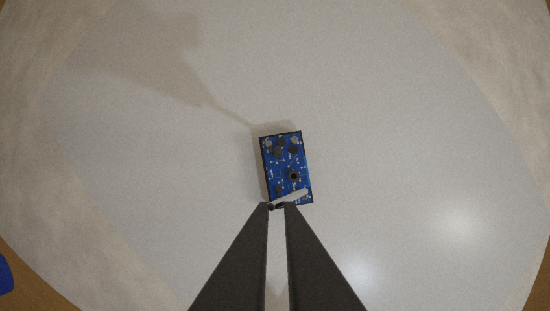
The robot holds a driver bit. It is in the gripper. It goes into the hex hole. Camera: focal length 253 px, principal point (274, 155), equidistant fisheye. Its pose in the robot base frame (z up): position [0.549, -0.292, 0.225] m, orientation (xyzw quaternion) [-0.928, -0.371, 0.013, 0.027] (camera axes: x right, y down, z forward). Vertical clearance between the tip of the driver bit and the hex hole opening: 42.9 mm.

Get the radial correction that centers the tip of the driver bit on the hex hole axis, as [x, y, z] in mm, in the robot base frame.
[-8.5, 3.4, 0.0]

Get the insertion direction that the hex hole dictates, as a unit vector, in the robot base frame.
[0.00, 0.00, -1.00]

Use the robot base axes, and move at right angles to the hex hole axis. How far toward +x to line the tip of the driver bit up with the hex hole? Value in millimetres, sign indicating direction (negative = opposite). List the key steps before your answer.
Move to the right ≈ -3.8 mm, along [0.72, 0.69, 0.00]
Move toward the bottom of the picture ≈ -8.3 mm, along [0.69, -0.72, 0.00]
x: -3.8 × 0.72 + -8.3 × 0.69 = -8.5 mm
=> -8.5

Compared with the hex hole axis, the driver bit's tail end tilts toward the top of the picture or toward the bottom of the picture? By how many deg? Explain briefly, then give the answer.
Tip at (305, 191)
30 mm back along its center line: (283, 201)
If it were straight, that would be at (311, 195)
The difference has a component of 5.8 px toward the bottom of the picture
At about 1.96 px/mm, that's 5.8 / 1.96 = 3.0 mm
Its tail end leans asin(3.0 / 30) = 6° that way, so its tip points toward the top of the picture
=> Down, 6 deg

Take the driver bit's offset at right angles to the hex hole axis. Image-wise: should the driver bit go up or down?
Up

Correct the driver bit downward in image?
No

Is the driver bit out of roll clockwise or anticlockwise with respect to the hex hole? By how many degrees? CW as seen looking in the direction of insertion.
Hard to tell from this view: probably between 31 deg clockwise and 8 deg anticlockwise. I'd look again from closer, or from another side.

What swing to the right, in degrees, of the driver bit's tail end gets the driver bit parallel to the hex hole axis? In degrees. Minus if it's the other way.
+28
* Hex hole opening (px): (294, 176)
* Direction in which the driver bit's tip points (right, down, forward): [0.48, -0.05, 0.88]
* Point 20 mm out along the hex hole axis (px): (296, 176)
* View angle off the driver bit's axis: 24 deg
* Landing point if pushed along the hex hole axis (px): (298, 186)
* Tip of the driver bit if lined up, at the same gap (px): (298, 177)
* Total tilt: 29 deg
